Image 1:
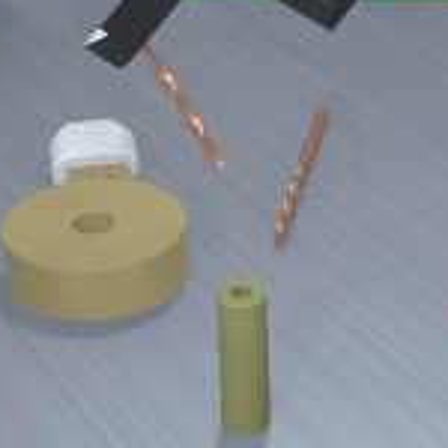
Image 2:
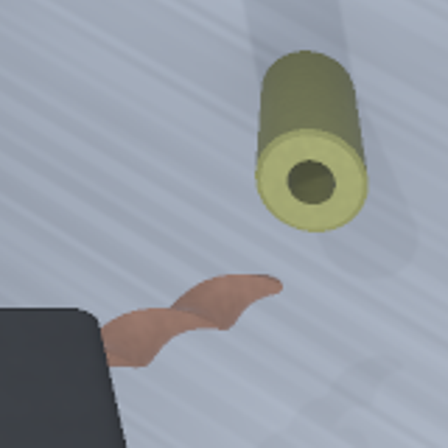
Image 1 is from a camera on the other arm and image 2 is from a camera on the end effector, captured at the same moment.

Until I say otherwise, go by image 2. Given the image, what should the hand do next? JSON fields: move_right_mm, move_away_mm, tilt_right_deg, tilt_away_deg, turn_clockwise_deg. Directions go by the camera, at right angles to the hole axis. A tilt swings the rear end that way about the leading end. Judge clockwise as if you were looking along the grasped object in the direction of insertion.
{"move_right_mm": 3.0, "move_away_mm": 0.1, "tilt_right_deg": 34, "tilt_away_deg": -1, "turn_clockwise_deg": 0}
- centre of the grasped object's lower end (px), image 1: (219, 165)
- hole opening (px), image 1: (241, 292)
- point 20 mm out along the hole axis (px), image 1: (237, 177)
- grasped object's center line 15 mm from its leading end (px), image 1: (166, 79)
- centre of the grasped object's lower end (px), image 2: (262, 285)
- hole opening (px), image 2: (311, 182)
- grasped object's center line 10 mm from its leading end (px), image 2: (155, 331)
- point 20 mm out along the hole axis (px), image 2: (315, 284)
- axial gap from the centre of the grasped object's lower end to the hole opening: 21 mm
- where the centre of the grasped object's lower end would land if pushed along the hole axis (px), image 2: (267, 177)
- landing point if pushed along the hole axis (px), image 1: (224, 286)
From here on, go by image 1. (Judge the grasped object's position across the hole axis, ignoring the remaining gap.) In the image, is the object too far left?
Yes
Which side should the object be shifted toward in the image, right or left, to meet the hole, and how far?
Right, 2 mm
